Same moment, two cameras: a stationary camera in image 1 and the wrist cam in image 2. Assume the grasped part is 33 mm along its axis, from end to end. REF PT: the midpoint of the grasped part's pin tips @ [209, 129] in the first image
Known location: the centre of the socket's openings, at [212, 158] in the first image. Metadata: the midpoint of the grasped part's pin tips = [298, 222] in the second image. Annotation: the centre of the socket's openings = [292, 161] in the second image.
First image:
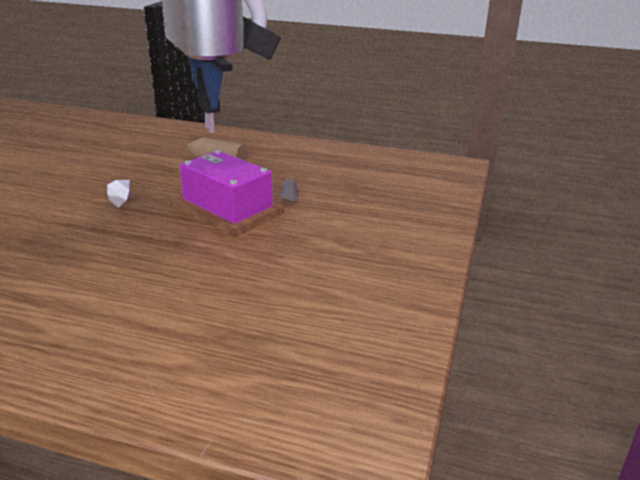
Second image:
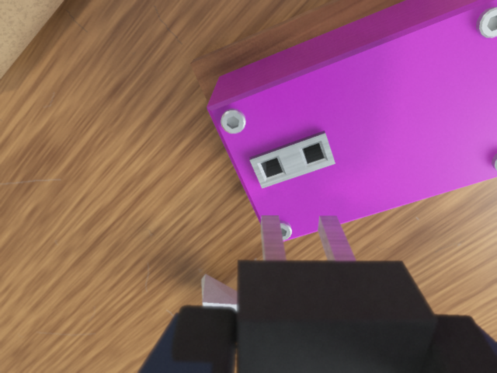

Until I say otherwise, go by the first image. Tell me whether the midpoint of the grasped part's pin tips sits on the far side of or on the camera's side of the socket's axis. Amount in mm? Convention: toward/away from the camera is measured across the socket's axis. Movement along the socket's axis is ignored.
0.7 mm to the far side
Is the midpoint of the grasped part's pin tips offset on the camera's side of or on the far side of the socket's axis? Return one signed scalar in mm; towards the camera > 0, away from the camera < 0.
-0.7
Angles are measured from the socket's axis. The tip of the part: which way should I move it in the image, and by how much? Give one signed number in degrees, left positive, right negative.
-3°
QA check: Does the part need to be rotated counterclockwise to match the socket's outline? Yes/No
Yes
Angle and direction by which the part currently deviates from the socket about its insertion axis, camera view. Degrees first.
23° clockwise
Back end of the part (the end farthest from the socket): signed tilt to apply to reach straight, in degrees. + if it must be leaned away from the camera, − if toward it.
2°
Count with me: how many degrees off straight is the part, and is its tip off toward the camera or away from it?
2 degrees, away from the camera.
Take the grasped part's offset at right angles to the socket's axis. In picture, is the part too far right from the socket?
No
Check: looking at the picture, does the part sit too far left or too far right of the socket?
Too far left
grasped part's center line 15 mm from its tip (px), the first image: [209, 114]
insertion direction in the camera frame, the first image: [-0.02, 0.87, 0.50]
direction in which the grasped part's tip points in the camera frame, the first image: [-0.07, 0.85, 0.52]
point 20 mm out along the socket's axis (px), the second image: [298, 198]
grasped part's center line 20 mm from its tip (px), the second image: [314, 288]
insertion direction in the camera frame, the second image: [0.03, -0.48, 0.88]
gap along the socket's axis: 29.0 mm
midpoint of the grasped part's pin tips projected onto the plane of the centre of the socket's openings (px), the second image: [289, 163]
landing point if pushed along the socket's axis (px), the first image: [211, 158]
